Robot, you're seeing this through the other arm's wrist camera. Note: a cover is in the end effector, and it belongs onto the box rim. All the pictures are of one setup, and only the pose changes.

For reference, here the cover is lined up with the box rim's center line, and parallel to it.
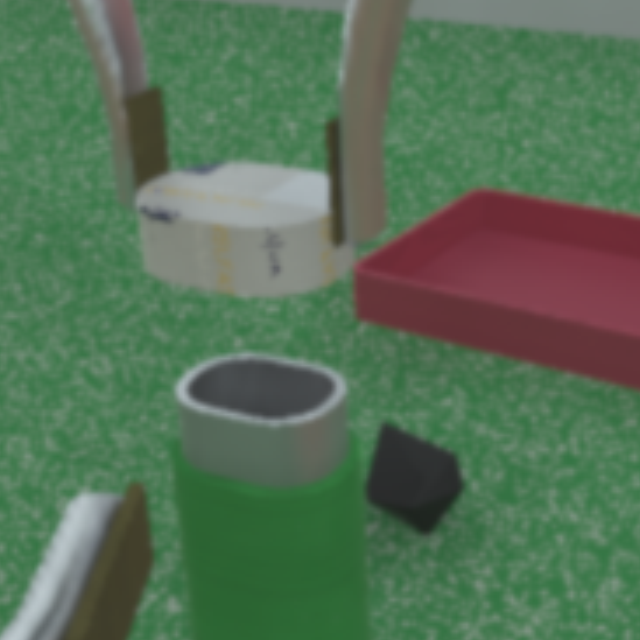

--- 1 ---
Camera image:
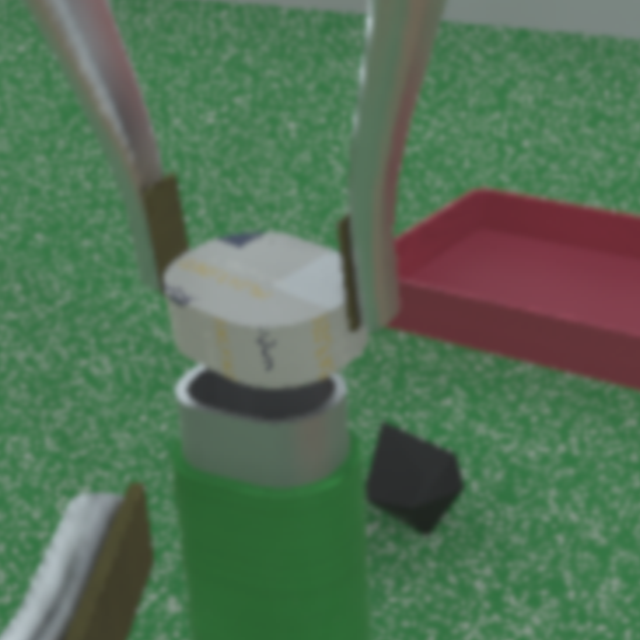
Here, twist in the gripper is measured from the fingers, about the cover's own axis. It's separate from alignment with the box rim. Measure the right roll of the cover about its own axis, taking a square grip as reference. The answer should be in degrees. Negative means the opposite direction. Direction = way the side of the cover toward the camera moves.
-15
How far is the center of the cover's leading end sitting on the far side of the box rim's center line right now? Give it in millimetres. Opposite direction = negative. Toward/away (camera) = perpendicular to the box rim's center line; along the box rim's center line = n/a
3.7
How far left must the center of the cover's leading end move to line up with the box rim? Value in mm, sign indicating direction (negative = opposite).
2.7
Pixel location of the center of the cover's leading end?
(271, 335)

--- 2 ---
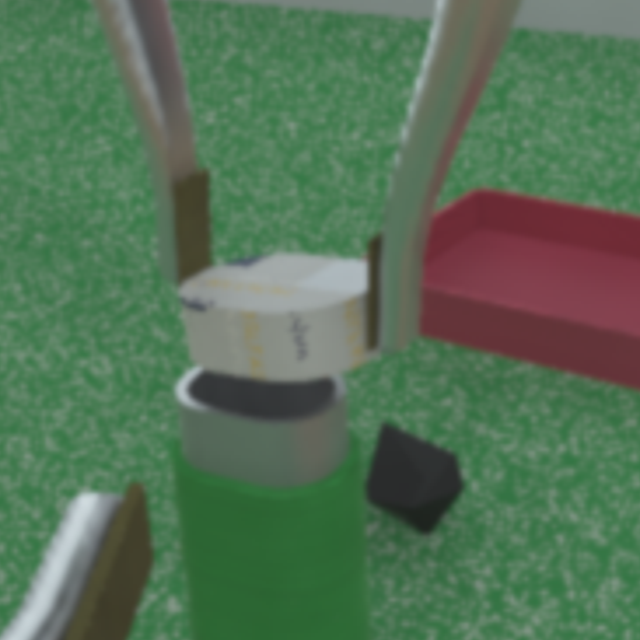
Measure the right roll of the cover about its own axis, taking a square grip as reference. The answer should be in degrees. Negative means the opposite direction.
-4
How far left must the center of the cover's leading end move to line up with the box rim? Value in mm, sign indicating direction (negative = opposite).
5.9
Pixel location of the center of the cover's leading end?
(289, 346)

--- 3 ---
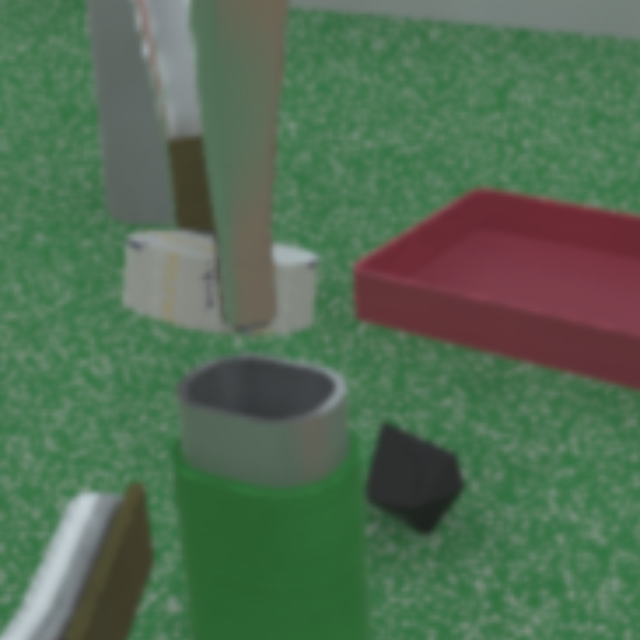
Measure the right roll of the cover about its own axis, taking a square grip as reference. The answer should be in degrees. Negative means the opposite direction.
24
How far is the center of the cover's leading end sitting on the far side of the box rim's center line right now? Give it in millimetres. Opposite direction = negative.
10.2
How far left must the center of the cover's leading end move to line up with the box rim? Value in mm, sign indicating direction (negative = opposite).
-7.0
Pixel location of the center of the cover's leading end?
(217, 313)

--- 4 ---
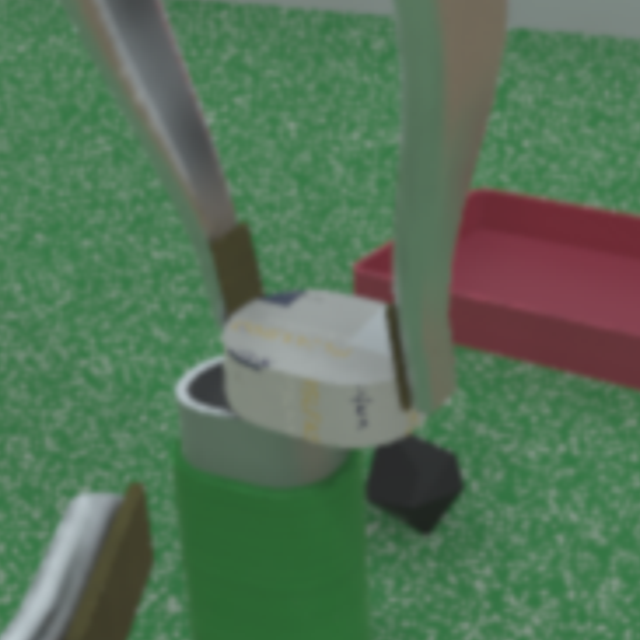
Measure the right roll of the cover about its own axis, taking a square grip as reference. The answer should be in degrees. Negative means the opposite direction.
12
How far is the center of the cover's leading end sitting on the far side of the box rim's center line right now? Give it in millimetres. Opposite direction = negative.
-8.1
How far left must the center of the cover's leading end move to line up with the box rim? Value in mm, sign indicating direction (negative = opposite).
12.9
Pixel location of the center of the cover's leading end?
(330, 395)
